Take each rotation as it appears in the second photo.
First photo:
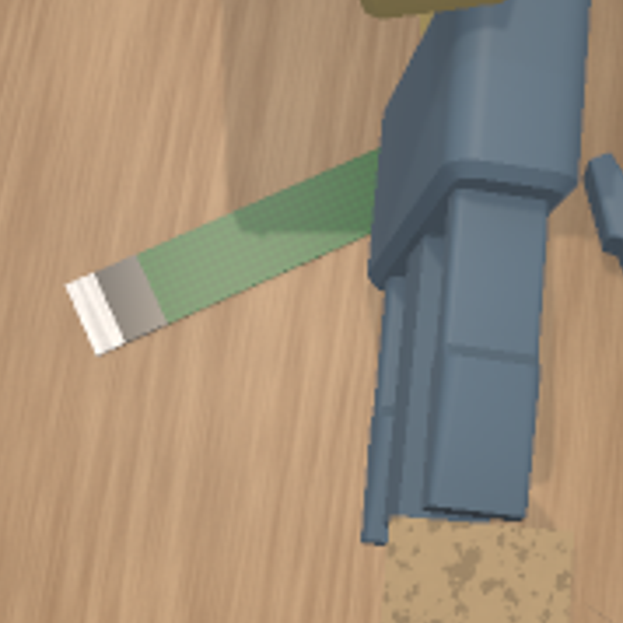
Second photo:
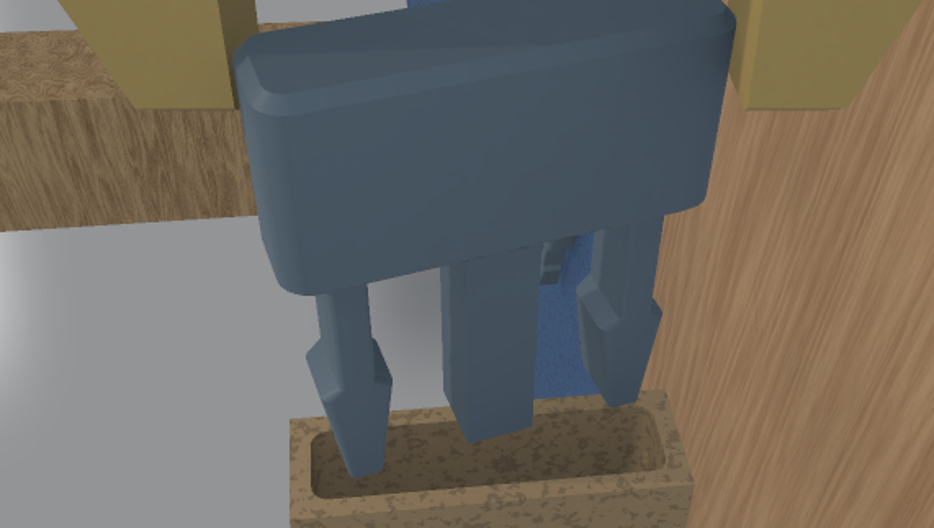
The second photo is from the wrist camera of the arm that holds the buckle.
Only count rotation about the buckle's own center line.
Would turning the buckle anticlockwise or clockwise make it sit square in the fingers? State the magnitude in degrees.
21 degrees clockwise
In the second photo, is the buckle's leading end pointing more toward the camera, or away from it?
away
